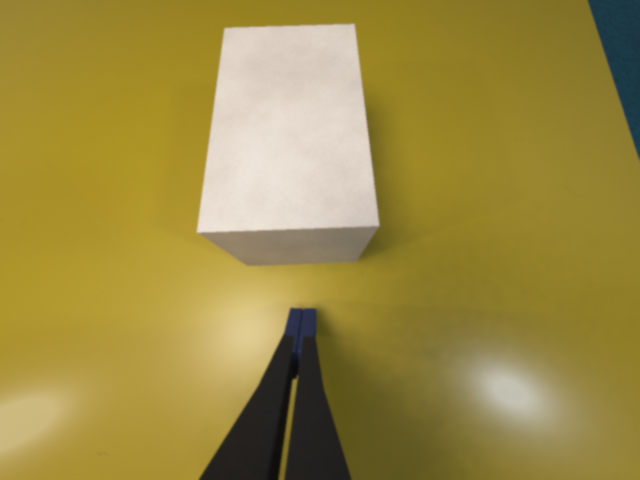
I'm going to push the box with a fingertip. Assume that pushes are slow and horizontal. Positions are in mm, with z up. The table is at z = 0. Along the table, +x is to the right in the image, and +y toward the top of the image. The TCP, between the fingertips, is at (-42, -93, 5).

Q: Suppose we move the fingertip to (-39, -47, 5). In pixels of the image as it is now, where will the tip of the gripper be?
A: (308, 240)

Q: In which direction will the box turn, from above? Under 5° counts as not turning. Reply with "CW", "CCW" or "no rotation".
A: no rotation
